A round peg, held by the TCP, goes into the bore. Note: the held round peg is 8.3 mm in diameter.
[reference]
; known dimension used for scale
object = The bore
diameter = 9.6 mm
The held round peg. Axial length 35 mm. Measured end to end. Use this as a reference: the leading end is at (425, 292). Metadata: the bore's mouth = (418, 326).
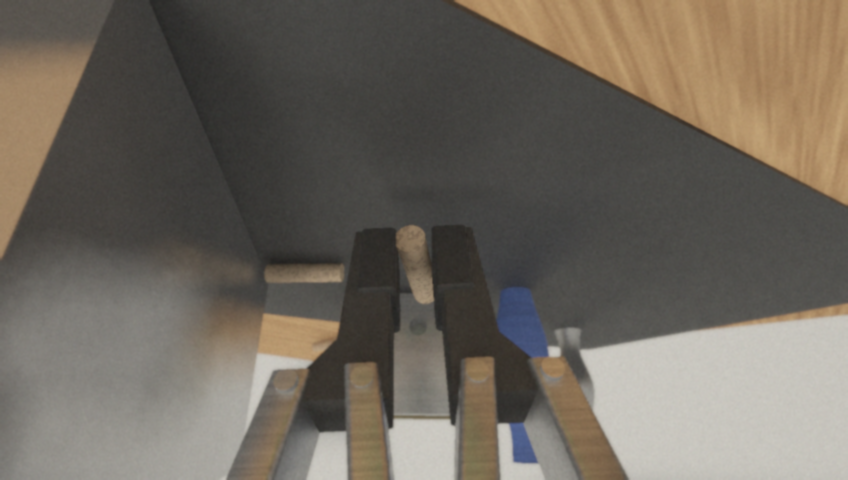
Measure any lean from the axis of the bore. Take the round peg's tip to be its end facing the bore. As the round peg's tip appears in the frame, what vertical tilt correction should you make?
Tip tilted up
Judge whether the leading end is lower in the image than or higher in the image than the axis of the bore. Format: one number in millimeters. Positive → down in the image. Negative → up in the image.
6.7
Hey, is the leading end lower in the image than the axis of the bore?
Yes
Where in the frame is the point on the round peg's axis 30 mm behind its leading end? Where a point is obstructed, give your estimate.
(412, 247)
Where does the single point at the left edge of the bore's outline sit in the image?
(409, 326)
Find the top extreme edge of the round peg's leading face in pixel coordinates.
(426, 281)
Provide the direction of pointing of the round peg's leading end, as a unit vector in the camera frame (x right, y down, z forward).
[0.14, 0.52, 0.85]
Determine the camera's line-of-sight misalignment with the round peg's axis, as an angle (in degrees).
26°
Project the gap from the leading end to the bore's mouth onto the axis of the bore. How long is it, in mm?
Hard to tell from nearly end-on: probably 78 to 102 mm. A look from the side would help.
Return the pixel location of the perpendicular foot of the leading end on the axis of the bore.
(416, 273)
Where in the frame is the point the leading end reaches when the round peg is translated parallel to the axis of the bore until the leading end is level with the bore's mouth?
(424, 339)
